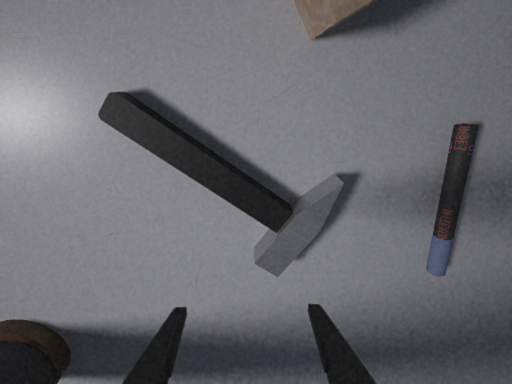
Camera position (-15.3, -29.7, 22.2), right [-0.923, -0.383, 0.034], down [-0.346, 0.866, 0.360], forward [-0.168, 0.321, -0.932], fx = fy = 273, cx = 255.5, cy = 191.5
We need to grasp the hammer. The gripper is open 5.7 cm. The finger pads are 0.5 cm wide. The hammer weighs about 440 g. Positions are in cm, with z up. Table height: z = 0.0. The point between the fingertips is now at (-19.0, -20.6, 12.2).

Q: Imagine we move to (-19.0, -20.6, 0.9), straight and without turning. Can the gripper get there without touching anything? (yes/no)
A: no

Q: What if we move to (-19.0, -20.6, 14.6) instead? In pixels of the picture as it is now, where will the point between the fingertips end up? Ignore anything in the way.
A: (247, 356)

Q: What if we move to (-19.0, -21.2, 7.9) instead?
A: (250, 248)

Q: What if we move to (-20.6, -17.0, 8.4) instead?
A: (249, 310)

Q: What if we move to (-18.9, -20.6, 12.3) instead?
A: (244, 310)

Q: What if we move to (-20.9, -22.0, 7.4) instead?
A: (283, 244)

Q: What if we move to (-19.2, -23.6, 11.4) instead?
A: (276, 250)

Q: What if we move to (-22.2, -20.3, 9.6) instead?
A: (295, 294)

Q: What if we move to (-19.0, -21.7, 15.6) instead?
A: (260, 361)
